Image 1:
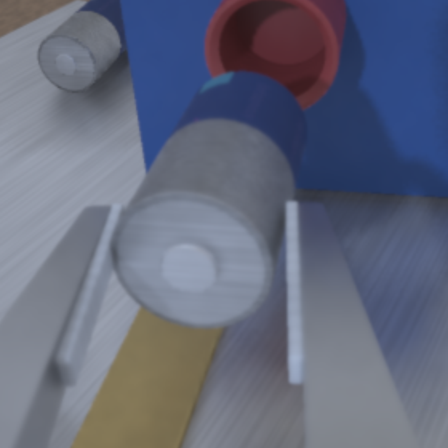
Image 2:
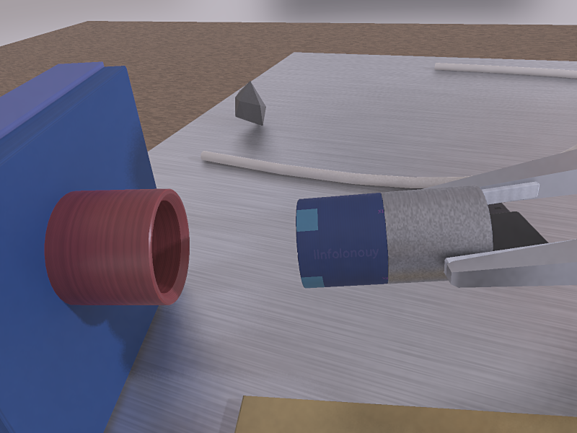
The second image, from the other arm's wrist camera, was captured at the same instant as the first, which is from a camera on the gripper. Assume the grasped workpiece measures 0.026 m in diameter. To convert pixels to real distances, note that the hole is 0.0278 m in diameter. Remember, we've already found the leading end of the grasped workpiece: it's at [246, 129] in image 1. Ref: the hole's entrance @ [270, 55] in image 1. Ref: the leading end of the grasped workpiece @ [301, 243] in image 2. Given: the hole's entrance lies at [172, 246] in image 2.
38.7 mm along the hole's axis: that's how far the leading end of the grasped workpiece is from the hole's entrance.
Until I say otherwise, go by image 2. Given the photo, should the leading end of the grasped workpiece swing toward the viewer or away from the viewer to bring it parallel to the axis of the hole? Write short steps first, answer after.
If it were straight, the grasped workpiece would be seen about 86° from end-on
It's seen about 83° from end-on
Its tail end leans 86 - 83 = 3° toward the viewer, so its leading end points away from the viewer
=> Toward

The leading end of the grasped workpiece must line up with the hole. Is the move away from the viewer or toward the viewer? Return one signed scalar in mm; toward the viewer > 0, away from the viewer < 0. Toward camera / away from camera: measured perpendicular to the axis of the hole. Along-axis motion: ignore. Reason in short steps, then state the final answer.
Image 2: leading end at [301, 243], hole at [172, 246]
Image 1: leading end at [246, 129], hole at [270, 55]
Let g be the gap along the axis, d the offset away from image 2's camera, and s the offset downward in image 2
s ≈ -0.4 mm
In image 2 it looks 36.6 mm out along the axis: 0.94 g + 0.33 d = 36.6
In image 1 it looks 0.5 mm across the axis (right is positive): 0.96 d - 0.28 s = 0.5
Solving: g = 38.8 mm, d = 0.4 mm
=> 0.4

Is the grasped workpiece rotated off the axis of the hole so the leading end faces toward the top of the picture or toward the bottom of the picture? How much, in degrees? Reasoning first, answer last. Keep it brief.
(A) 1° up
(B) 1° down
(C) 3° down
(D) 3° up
Leading end at [301, 243]
50 mm back along its center line: [479, 231]
If it were straight, that would be at [478, 241]
The difference has a component of 9.7 px toward the top of the picture
At about 3.58 px/mm, that's 9.7 / 3.58 = 2.7 mm
Its tail end leans asin(2.7 / 50) = 3° that way, so its leading end points toward the bottom of the picture
=> C
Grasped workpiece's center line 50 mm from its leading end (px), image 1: [190, 265]
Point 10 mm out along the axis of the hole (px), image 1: [264, 72]
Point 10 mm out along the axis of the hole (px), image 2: [205, 246]
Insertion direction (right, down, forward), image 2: [-0.99, 0.02, 0.10]
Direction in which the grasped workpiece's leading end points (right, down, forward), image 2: [-0.99, 0.07, 0.14]
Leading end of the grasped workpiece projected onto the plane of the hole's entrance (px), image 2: [172, 245]
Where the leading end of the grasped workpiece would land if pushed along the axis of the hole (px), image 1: [272, 55]
